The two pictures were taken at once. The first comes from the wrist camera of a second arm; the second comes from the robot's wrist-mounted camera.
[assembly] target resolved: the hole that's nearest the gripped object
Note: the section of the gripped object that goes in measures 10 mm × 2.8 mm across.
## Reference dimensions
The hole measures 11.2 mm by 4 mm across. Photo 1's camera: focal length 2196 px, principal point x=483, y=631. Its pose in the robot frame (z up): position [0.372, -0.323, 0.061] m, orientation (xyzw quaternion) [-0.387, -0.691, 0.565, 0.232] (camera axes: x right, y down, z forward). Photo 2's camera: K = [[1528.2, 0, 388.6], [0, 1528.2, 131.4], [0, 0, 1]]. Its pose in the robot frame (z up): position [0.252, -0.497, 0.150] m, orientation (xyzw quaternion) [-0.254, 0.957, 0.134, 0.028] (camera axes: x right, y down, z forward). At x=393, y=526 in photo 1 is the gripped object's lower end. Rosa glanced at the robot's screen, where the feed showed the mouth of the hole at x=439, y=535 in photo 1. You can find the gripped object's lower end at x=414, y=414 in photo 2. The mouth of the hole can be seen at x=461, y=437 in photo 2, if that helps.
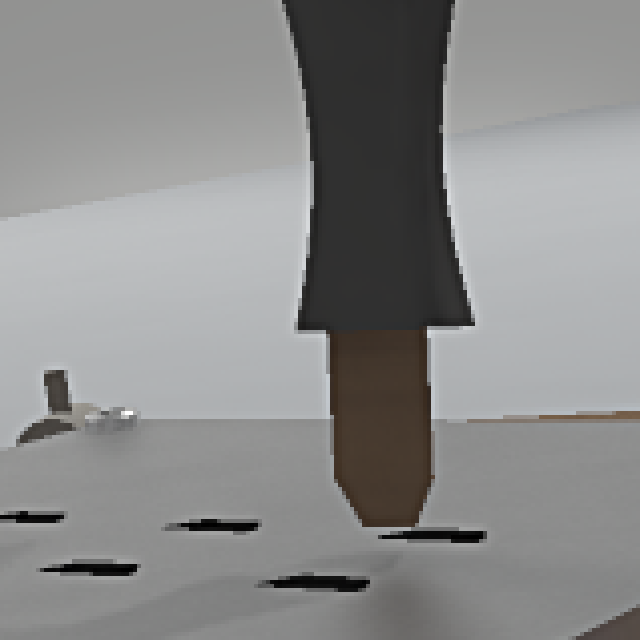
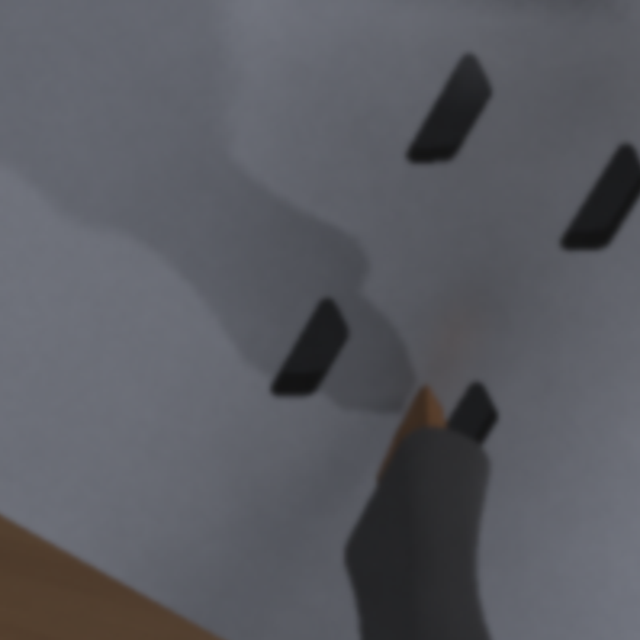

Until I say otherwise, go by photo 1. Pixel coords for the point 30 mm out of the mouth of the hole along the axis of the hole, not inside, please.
x=393, y=177

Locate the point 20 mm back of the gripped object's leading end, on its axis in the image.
x=382, y=282

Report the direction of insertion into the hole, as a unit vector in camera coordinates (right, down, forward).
[0.12, 0.96, 0.25]

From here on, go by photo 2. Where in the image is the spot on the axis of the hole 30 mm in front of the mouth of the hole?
x=430, y=618

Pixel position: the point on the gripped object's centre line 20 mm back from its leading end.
x=416, y=538

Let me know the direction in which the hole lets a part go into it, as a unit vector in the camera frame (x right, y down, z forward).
[0.12, -0.24, 0.96]

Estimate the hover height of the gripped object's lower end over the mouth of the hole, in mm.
2.0

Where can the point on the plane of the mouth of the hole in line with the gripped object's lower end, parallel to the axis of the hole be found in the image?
x=416, y=405

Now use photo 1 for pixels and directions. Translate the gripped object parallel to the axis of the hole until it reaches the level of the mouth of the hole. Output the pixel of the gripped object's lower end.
x=396, y=549

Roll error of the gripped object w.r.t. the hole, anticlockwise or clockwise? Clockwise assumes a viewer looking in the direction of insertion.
Anticlockwise

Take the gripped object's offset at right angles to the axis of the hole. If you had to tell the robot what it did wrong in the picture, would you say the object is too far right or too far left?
I'd say it's too far left.

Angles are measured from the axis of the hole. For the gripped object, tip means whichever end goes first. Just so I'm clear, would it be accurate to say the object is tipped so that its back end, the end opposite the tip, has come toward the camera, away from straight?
No

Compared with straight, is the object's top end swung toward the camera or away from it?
The top end is swung away from the camera.

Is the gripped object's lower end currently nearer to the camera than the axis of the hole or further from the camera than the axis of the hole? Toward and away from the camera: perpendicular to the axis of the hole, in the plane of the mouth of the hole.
Nearer

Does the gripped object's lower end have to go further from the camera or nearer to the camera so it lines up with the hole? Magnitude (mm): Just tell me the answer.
3.5 mm further

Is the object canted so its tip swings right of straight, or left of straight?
Left

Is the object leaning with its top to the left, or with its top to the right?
Top to the right

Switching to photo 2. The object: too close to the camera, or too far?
Too close
